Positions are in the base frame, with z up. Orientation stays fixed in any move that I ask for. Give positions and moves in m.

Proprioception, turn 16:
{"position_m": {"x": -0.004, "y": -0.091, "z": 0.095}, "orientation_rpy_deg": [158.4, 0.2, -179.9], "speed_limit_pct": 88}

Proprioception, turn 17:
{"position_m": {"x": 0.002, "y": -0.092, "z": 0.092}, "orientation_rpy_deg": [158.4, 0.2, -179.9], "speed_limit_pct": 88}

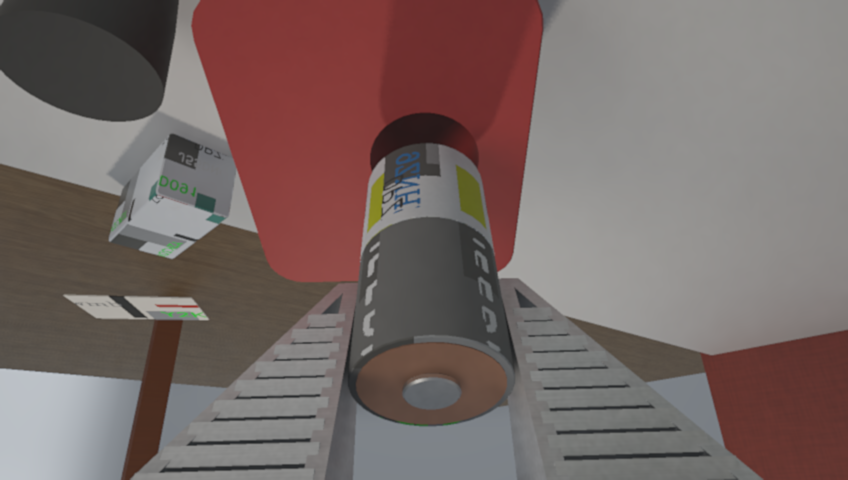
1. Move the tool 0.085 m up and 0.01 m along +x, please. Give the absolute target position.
{"x": 0.012, "y": -0.092, "z": 0.177}
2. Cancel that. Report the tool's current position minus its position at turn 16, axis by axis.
{"x": 0.006, "y": -0.001, "z": -0.003}
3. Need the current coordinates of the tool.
{"x": 0.002, "y": -0.092, "z": 0.092}
